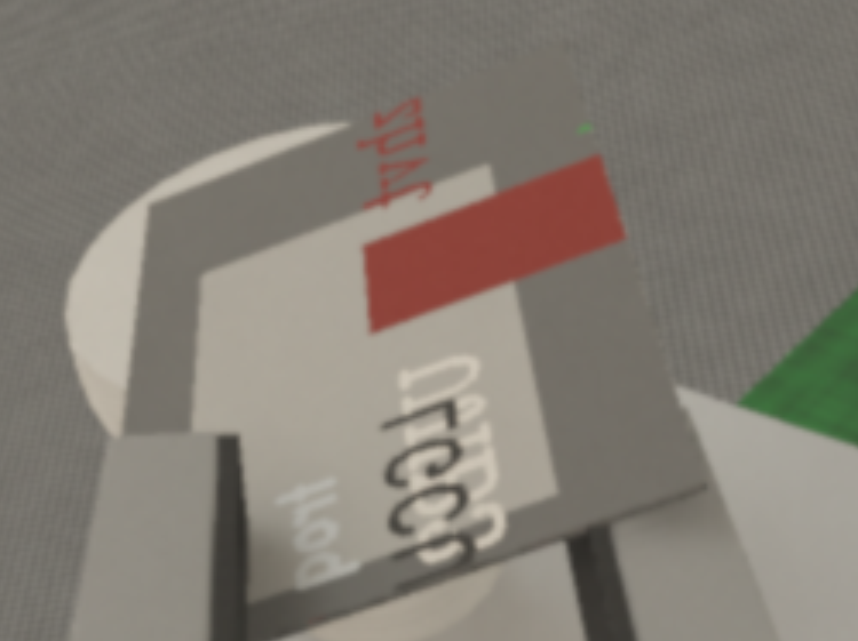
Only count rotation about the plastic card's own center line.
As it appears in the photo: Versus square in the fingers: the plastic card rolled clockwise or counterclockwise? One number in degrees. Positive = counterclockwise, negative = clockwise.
20.8
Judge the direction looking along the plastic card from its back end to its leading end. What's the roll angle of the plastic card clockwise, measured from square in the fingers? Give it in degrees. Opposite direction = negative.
-20.8
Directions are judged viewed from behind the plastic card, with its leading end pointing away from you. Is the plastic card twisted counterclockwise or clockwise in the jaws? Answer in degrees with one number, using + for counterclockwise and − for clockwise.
20.8
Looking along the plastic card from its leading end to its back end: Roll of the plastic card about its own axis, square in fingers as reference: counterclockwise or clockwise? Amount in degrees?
Clockwise, 20.8°
